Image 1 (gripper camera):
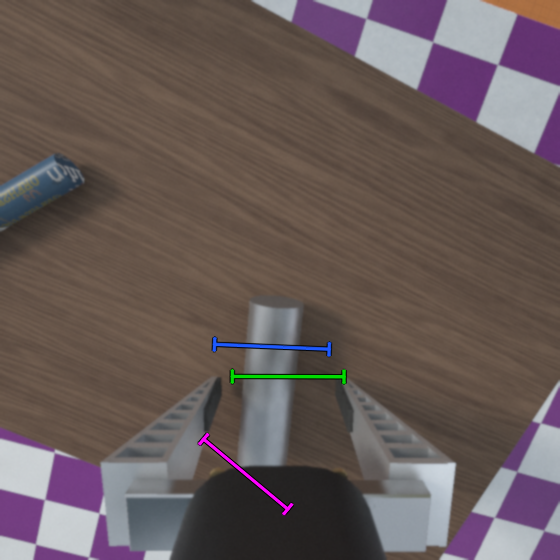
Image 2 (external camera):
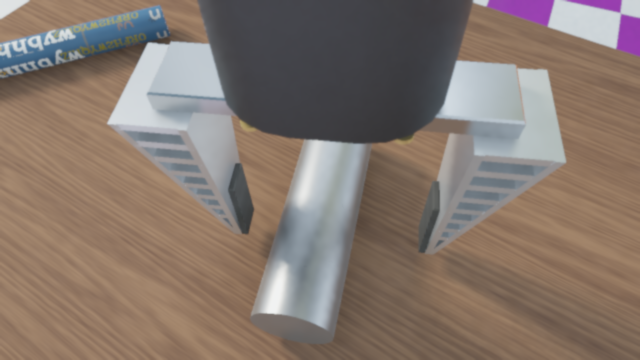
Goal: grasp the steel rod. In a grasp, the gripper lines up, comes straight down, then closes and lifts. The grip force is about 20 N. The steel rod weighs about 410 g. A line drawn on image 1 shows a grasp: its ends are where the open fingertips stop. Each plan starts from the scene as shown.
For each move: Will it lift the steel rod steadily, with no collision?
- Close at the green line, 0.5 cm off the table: Yes.
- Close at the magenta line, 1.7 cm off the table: No.
